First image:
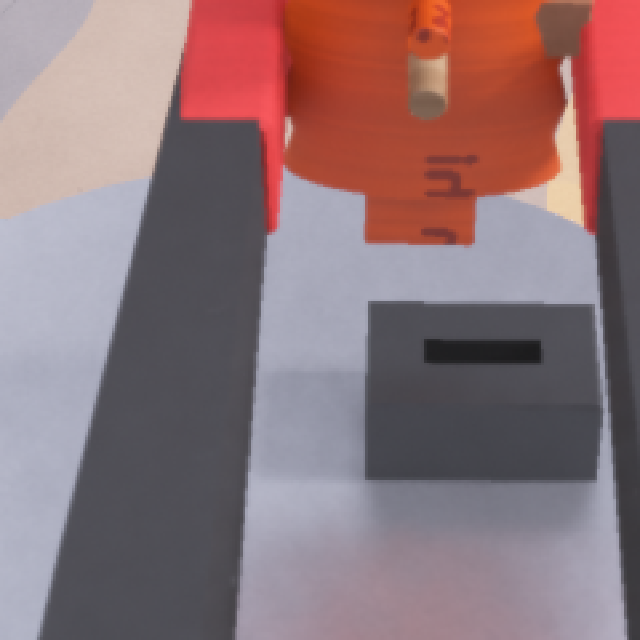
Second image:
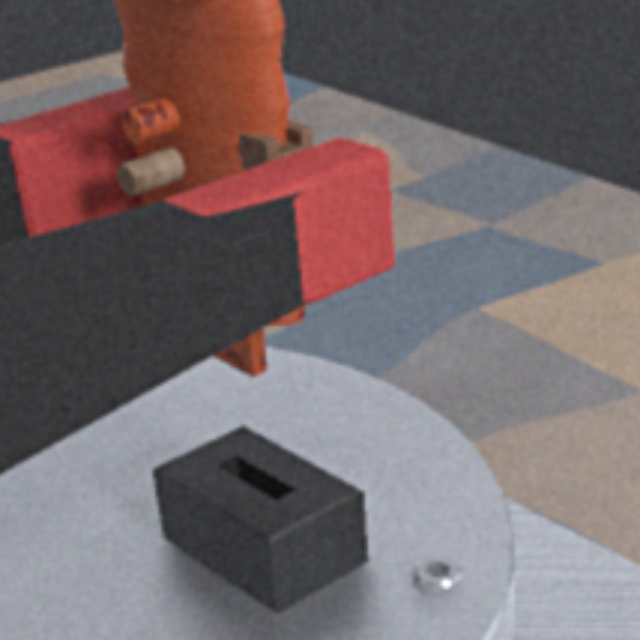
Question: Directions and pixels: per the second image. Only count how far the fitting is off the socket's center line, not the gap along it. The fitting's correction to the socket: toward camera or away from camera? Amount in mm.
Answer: Toward camera, 6.3 mm.
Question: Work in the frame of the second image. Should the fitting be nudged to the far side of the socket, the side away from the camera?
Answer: No
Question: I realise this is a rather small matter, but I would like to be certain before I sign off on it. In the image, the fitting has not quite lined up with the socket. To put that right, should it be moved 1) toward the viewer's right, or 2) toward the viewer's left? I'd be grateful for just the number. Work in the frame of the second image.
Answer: 1
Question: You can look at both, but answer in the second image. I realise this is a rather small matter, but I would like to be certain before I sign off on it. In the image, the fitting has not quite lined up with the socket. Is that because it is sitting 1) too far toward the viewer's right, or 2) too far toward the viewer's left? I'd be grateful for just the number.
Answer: 2
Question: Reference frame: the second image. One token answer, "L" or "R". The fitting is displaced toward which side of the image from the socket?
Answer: L
